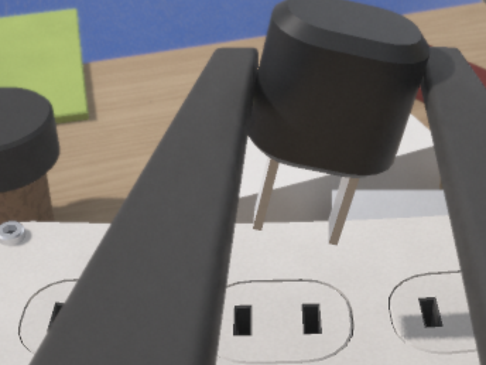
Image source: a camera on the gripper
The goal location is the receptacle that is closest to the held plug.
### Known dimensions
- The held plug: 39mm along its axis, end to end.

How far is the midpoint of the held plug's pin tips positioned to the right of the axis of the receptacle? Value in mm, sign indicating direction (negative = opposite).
4
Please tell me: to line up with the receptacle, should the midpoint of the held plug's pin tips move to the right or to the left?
left
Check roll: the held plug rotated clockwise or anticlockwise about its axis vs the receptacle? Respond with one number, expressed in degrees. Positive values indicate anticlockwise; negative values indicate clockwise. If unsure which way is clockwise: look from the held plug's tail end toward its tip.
-3
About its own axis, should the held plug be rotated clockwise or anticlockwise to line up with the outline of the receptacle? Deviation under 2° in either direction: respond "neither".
anticlockwise
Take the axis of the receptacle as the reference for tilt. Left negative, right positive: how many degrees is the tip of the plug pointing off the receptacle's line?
-14°
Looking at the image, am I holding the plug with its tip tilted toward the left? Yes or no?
Yes
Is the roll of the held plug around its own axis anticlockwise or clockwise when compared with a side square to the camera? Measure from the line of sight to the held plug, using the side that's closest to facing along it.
anticlockwise
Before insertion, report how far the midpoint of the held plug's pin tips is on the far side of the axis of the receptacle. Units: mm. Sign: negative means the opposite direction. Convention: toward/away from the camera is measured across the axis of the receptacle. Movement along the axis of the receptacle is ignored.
-1
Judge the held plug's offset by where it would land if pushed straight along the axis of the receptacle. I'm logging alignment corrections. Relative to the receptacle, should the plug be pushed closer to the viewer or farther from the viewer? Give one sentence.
It should be pushed farther from the viewer.
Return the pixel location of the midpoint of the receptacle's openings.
(277, 319)
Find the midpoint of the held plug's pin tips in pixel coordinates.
(295, 227)
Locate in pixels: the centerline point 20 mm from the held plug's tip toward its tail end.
(323, 128)
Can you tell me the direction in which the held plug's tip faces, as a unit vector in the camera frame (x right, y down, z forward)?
[-0.24, 0.91, 0.35]
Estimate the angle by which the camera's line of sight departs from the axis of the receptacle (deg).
45
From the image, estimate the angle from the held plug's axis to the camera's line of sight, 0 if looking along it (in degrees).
53
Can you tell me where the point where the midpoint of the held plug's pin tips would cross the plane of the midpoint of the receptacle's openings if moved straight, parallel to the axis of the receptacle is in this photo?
(297, 324)
